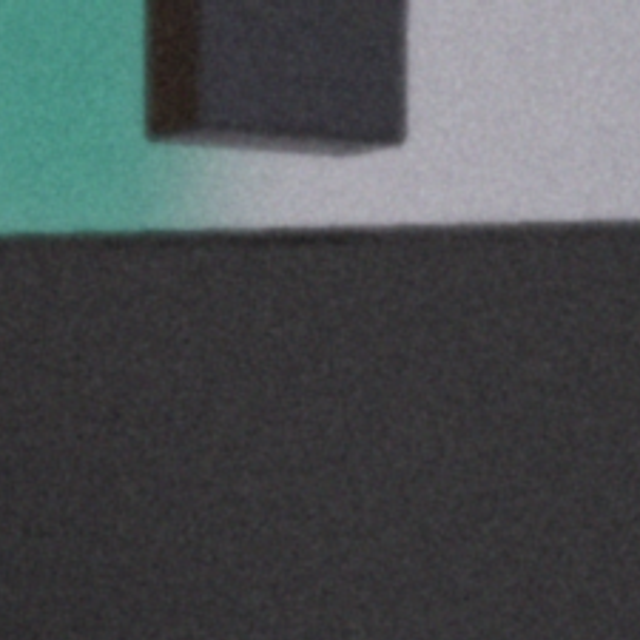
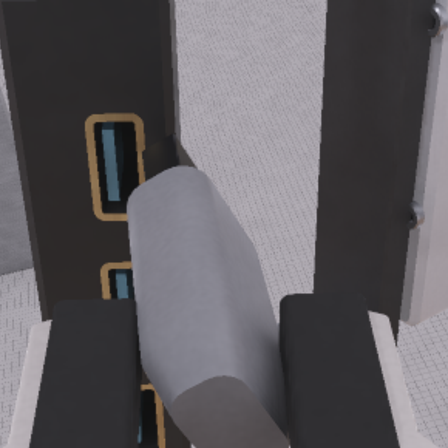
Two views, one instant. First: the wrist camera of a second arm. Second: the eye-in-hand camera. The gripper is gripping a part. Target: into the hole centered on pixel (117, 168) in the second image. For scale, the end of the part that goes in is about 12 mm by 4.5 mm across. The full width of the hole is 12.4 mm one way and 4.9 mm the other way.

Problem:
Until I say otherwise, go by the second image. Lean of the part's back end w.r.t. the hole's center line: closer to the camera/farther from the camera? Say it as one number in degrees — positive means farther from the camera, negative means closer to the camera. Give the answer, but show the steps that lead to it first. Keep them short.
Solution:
If it were straight, the part would be seen about 29° from end-on
It's seen about 28° from end-on
Its back end leans 29 - 28 = 1° closer to the camera, so its tip points farther from the camera
Final answer: -1
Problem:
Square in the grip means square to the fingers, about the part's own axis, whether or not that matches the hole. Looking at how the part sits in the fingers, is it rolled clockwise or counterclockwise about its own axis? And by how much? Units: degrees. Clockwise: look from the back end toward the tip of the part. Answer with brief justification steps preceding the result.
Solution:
Across its tip, its midline runs from [167, 189] to [199, 171]
Square in the fingers, that would run from [164, 181] to [202, 179]
So it's rolled about 29° counterclockwise
Final answer: counterclockwise, 29°
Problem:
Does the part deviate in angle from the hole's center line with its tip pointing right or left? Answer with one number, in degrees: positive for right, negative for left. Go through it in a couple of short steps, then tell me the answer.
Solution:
Tip at [183, 180]
30 mm back along its center line: [211, 328]
If it were straight, that would be at [182, 331]
The difference has a component of 28.7 px right
At about 10.35 px/mm, that's 28.7 / 10.35 = 2.8 mm
Its back end leans asin(2.8 / 30) = 5° that way, so its tip points left
Final answer: -5
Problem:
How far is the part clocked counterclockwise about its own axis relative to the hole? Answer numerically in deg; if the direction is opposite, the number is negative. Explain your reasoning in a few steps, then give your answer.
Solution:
Across its tip, its midline runs from [167, 189] to [199, 171]
Matched to the hole, that would run from [164, 181] to [202, 179]
So it's rolled about 29° counterclockwise
Final answer: +29
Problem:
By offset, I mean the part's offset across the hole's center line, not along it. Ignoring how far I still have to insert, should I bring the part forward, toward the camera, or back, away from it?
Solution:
I should bring it back.
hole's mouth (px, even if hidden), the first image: [251, 252]
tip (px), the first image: [277, 144]
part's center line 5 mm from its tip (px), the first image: [277, 32]
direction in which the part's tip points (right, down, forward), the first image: [0.02, 0.99, 0.12]
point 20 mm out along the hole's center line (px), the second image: [108, 258]
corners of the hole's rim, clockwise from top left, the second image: [92, 121], [134, 120], [141, 213], [102, 214]
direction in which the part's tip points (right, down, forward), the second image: [-0.13, -0.62, 0.78]
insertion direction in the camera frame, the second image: [-0.03, -0.63, 0.78]
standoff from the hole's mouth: 3.3 mm
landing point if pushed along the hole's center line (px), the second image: [183, 167]
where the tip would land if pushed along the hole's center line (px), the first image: [278, 217]
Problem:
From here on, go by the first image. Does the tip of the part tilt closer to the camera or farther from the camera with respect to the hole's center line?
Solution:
farther
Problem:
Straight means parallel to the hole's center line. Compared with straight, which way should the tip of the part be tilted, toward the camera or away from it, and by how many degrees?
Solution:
Toward the camera, 5°
